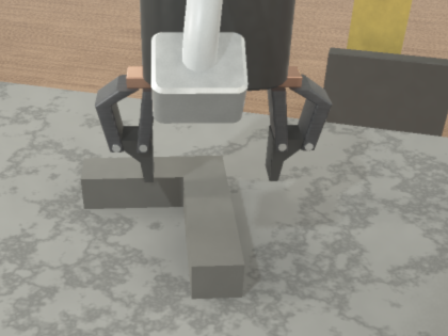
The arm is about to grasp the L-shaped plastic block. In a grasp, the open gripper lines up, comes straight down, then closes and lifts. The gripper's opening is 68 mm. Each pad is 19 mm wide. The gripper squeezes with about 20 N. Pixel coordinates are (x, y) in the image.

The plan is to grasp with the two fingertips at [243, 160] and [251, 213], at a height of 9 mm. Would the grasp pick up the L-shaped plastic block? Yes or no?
No
